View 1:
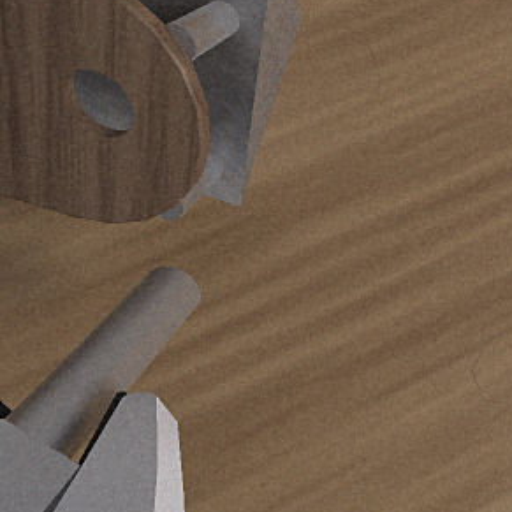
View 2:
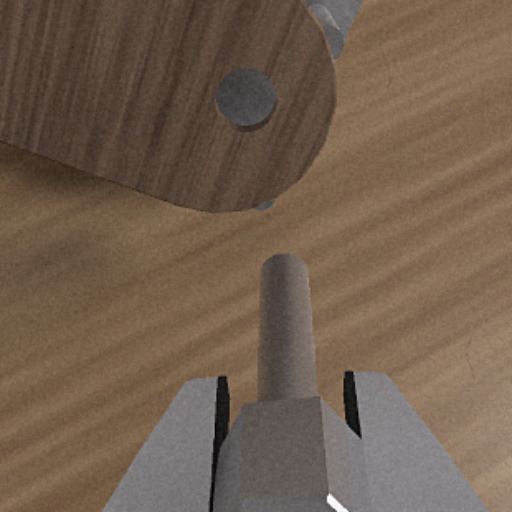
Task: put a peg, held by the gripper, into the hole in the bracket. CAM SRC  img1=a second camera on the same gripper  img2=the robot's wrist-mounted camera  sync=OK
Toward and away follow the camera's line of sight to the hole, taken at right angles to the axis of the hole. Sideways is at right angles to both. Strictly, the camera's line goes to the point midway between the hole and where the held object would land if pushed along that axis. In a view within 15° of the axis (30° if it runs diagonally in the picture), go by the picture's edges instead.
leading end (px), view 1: x=174, y=288
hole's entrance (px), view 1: x=98, y=104
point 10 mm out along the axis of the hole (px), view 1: x=59, y=127
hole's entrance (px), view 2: x=246, y=101
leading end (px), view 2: x=283, y=274
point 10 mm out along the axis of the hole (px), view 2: x=247, y=123
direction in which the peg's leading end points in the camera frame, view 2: [0.02, -0.62, 0.78]
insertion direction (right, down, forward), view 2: [-0.03, -0.62, 0.79]
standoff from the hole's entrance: 9 mm
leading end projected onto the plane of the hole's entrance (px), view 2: x=280, y=248
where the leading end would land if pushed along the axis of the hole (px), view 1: x=197, y=260
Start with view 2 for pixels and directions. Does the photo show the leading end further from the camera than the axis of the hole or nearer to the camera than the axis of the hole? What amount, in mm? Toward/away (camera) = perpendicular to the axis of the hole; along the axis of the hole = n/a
further, 25 mm
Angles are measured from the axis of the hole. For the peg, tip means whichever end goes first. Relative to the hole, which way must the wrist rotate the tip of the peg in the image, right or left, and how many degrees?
Left, 3 degrees
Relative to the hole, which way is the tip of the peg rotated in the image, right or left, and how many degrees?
Right, 3 degrees
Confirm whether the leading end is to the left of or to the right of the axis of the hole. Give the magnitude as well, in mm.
right, 3 mm
